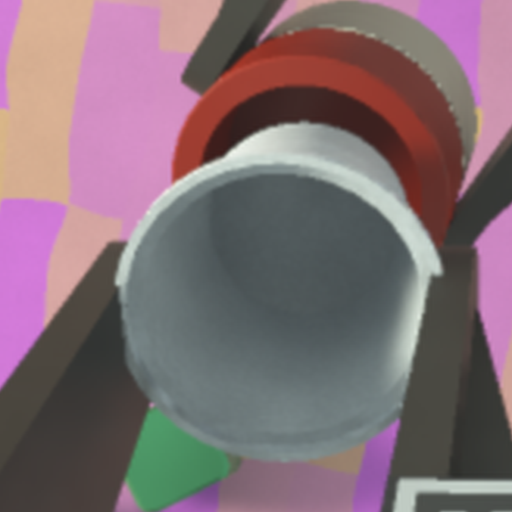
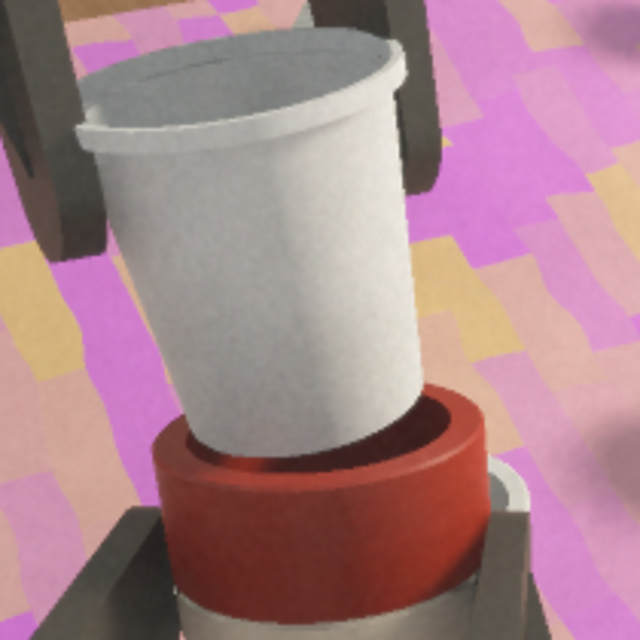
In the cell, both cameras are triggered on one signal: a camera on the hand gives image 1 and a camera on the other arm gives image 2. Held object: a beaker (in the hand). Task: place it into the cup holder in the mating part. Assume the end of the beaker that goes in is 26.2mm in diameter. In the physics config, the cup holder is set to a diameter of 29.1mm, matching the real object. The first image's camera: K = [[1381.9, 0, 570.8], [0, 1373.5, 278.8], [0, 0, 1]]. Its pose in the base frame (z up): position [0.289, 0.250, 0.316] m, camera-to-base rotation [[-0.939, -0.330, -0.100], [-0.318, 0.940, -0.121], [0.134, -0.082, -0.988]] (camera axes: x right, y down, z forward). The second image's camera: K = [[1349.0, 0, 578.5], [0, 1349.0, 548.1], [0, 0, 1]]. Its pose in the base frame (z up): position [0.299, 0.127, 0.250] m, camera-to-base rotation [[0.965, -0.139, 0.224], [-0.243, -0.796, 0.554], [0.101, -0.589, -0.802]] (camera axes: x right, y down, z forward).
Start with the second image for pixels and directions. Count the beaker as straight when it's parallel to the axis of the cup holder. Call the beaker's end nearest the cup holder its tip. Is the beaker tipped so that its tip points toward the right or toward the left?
Its tip points toward the right.
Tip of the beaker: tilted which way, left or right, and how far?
6° to the right
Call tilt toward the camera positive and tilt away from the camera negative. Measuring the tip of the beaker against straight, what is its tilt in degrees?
-8°
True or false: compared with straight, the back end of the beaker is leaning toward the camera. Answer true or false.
true
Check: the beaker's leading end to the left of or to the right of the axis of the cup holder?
left
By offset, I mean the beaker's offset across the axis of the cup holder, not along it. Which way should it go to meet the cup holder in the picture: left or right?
Right
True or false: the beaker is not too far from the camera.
False
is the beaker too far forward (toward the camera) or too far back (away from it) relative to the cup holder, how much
too far back, 3.0 mm
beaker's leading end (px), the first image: [306, 222]
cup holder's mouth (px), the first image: [310, 193]
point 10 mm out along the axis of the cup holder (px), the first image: [292, 220]
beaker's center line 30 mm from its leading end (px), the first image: [287, 296]
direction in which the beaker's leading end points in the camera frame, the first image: [-0.11, -0.31, 0.95]
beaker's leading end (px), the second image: [307, 397]
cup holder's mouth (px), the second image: [320, 426]
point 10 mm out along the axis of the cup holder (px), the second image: [310, 338]
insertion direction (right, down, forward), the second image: [0.03, 0.91, 0.42]
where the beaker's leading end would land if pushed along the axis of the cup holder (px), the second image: [309, 418]
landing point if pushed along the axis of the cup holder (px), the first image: [311, 215]
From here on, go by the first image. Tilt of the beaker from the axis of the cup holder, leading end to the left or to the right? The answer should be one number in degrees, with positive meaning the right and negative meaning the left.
-9
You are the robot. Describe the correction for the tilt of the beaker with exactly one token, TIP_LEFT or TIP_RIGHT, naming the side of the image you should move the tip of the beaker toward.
TIP_RIGHT
